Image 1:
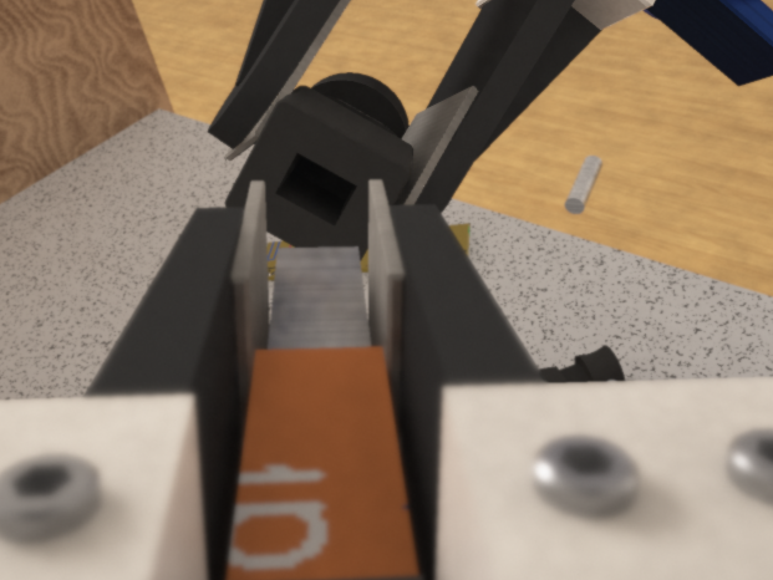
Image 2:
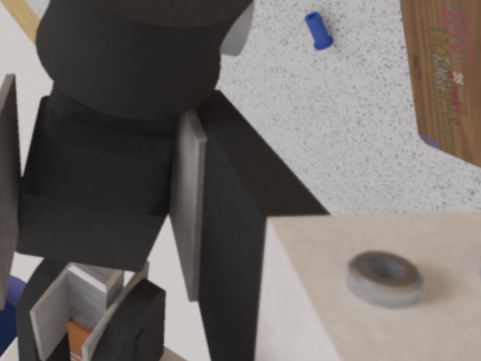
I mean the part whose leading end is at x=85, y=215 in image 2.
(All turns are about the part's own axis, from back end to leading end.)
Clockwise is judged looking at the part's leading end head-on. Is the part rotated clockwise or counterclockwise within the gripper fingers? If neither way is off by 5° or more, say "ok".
Counterclockwise

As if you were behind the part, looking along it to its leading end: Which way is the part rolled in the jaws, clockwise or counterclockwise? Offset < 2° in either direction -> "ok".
Clockwise

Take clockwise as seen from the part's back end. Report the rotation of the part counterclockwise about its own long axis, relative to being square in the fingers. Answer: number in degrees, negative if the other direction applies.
-8
